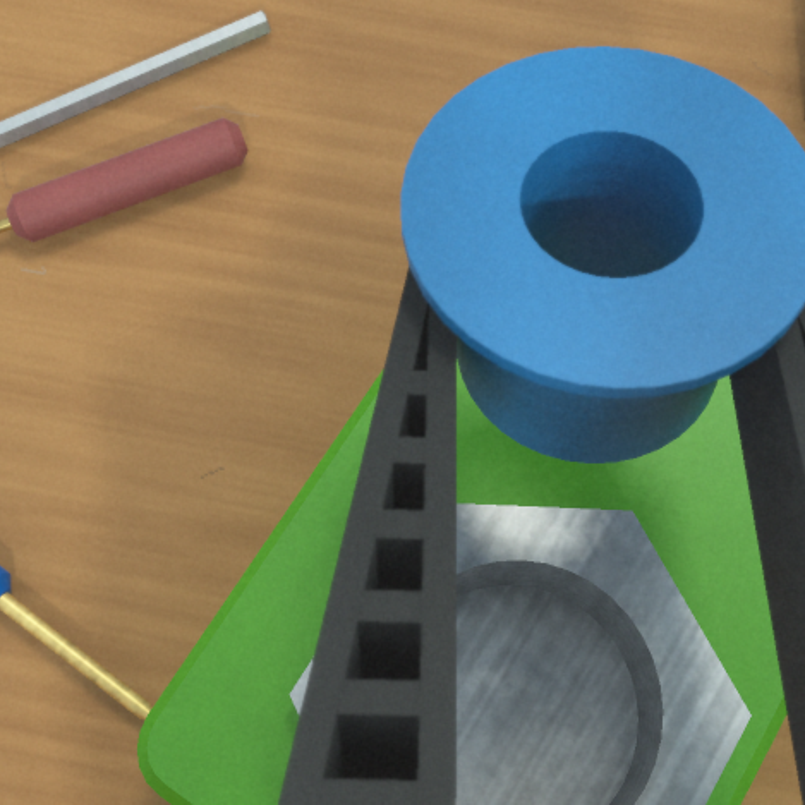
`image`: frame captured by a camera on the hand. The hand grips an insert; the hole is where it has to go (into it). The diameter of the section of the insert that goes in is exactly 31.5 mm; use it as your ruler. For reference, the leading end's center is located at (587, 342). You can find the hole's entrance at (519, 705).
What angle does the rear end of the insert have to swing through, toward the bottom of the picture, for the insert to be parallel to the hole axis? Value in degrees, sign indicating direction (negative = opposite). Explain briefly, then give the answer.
Leading end at (587, 342)
20 mm back along its center line: (603, 247)
If it were straight, that would be at (606, 281)
The difference has a component of 35.9 px toward the top of the picture
At about 8.82 px/mm, that's 35.9 / 8.82 = 4.1 mm
Its rear end leans asin(4.1 / 20) = 12° that way, so its leading end points toward the bottom of the picture
Answer: 12

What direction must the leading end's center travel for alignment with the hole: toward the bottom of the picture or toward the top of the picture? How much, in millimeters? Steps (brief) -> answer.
Leading end at (587, 342), hole at (519, 705)
Gap along the axis ≈ 25.9 mm
Pushed straight in, it lands at (569, 402)
Its miss has a component of 301.7 px toward the top of the picture
Scale that way ≈ 7.58 px/mm
Offset = 301.7 / 7.58 = 39.8 mm
Answer: down, 39.8 mm

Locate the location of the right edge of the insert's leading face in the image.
(719, 342)

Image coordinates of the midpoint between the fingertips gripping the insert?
(592, 257)

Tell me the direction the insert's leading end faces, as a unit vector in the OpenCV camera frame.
[0.02, 0.54, 0.84]
